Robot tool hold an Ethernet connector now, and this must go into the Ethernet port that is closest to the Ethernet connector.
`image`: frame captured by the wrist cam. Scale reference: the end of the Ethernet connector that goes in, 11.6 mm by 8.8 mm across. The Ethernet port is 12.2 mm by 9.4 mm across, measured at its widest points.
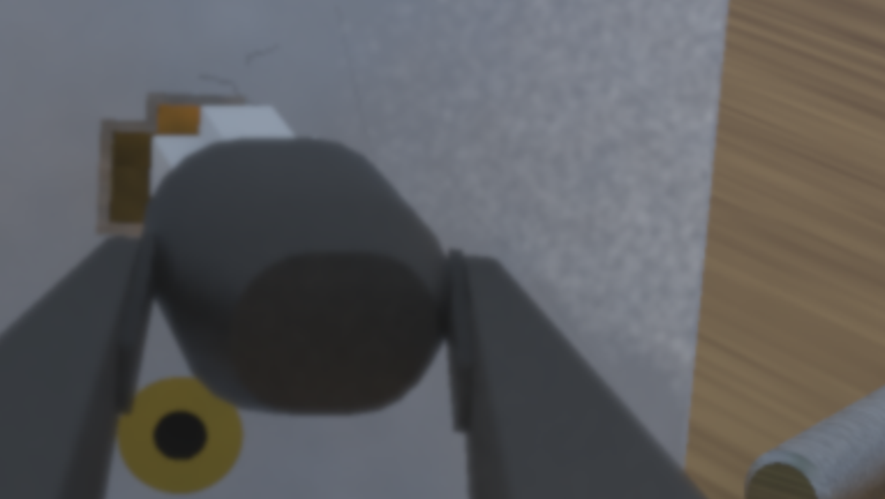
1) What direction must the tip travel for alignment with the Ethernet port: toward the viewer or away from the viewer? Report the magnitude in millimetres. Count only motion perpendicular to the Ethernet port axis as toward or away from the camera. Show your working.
Tip at (232, 181), Ethernet port at (192, 180)
Gap along the axis ≈ 11.0 mm
Pushed straight in, it lands at (231, 138)
Its miss has a component of 41.2 px toward the viewer
Scale that way ≈ 12.91 px/mm
Offset = 41.2 / 12.91 = 3.2 mm
Answer: Away, 3.2 mm
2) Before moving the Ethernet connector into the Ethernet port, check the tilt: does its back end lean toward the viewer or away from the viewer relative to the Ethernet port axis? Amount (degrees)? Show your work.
Tip at (232, 181)
30 mm back along its center line: (314, 304)
If it were straight, that would be at (237, 323)
The difference has a component of 15.7 px toward the viewer
At about 15.52 px/mm, that's 15.7 / 15.52 = 1.0 mm
Its back end leans asin(1.0 / 30) = 2° that way, so its tip points away from the viewer
Answer: Toward, 2 degrees
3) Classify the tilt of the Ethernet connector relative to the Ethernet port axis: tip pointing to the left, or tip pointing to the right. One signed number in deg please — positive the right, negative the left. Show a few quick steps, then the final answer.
Tip at (232, 181)
30 mm back along its center line: (314, 304)
If it were straight, that would be at (237, 323)
The difference has a component of 77.4 px to the right
At about 16.42 px/mm, that's 77.4 / 16.42 = 4.7 mm
Its back end leans asin(4.7 / 30) = 9° that way, so its tip points to the left
Answer: -9
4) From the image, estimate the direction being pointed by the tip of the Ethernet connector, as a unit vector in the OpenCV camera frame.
[-0.22, -0.23, 0.95]
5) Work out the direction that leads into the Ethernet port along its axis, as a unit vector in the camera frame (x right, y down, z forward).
[-0.07, -0.26, 0.96]
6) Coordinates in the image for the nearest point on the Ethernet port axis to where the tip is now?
(191, 225)
